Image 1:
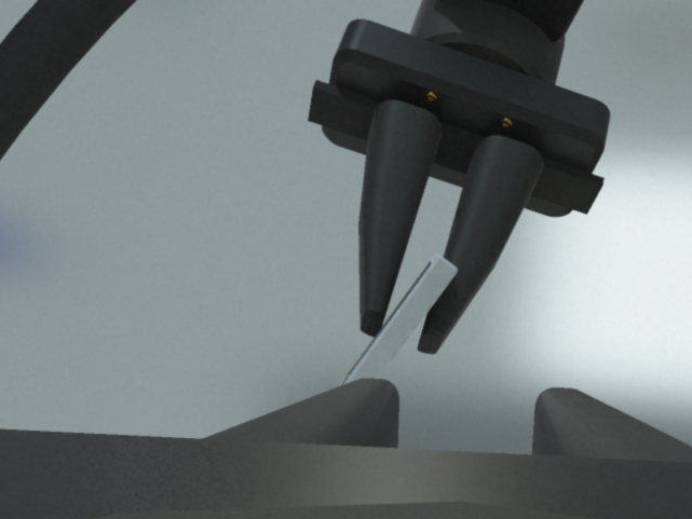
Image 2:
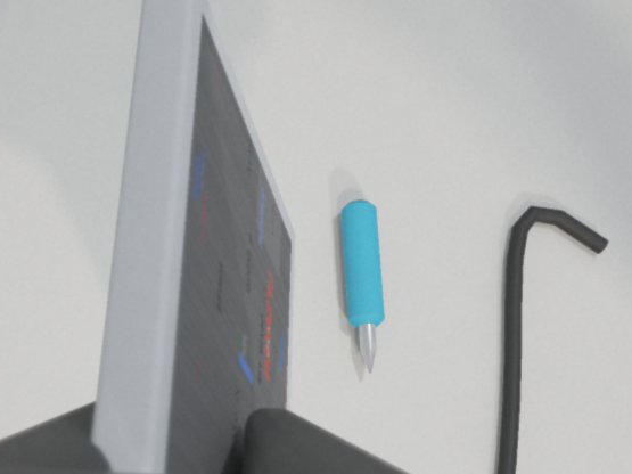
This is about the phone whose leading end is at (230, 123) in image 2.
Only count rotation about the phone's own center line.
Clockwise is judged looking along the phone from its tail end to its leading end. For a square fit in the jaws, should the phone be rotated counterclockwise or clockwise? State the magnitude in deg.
Clockwise, 19°
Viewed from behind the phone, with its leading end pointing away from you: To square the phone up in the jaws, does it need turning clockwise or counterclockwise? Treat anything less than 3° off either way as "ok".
Clockwise
